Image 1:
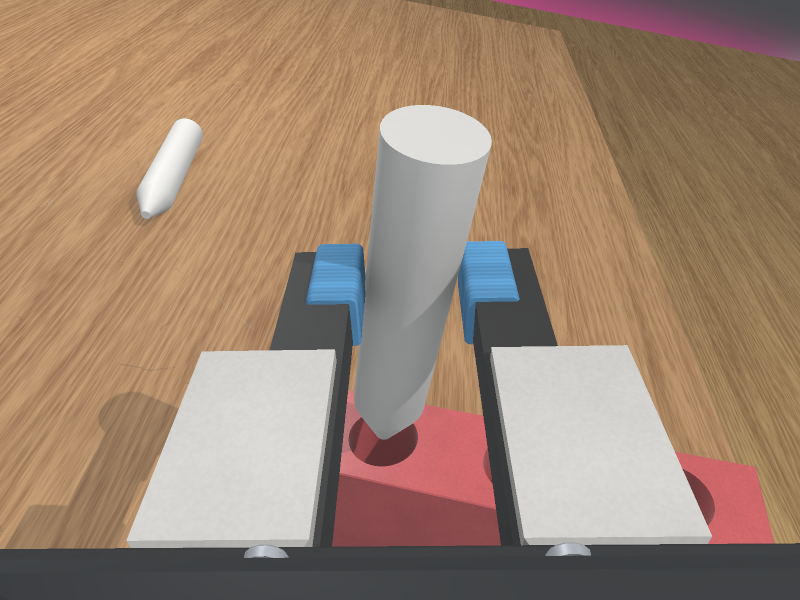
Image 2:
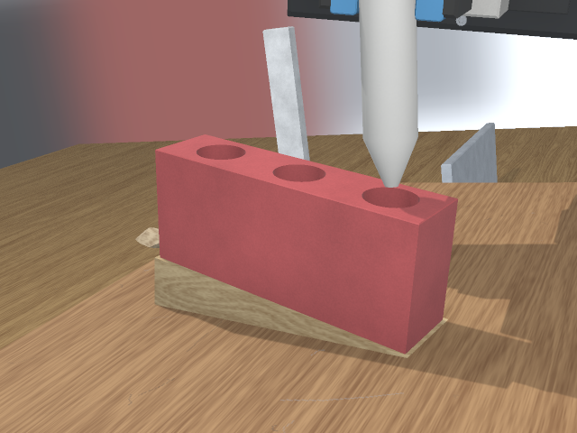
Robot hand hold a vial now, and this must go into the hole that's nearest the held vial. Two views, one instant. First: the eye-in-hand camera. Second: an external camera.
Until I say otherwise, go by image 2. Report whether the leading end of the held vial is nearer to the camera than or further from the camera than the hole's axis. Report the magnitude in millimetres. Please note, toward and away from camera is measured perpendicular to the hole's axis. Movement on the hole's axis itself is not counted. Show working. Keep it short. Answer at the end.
Image 2: tip at (391, 186), hole at (390, 197)
Image 1: tip at (383, 432), hole at (383, 437)
Let g be the gap along the axis, d the offset away from image 2's camera, and s the offset to the right in image 2
s ≈ -0.1 mm
In image 2 it looks 4.4 mm out along the axis: 0.94 g + 0.35 d = 4.4
In image 1 it looks 1.5 mm out along the axis: 0.62 g - 0.78 d - 0.1 s = 1.5
Solving: g = 4.2 mm, d = 1.4 mm
=> 1.4 mm further
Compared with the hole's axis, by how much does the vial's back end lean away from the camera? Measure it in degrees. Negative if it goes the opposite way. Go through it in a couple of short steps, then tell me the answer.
If it were straight, the vial would be seen about 70° from end-on
It's seen about 79° from end-on
Its back end leans 79 - 70 = 9° further from the camera, so its tip points nearer to the camera
=> 9
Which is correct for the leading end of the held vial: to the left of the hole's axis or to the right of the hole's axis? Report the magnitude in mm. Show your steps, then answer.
Tip at (391, 186), hole at (390, 197)
Gap along the axis ≈ 4.1 mm
Pushed straight in, it lands at (390, 196)
Its miss has a component of 0.2 px to the left
Scale that way ≈ 2.56 px/mm
Offset = 0.2 / 2.56 = 0.1 mm
=> 0.1 mm left
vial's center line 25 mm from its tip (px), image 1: (391, 386)
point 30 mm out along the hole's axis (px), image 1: (378, 372)
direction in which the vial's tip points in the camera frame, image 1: [-0.11, 0.69, 0.72]
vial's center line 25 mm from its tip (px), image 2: (390, 122)
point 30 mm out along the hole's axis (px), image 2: (397, 123)
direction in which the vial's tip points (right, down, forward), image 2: [0.05, 0.97, 0.22]
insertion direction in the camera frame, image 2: [-0.03, 0.92, 0.38]
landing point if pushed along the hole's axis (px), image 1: (384, 440)
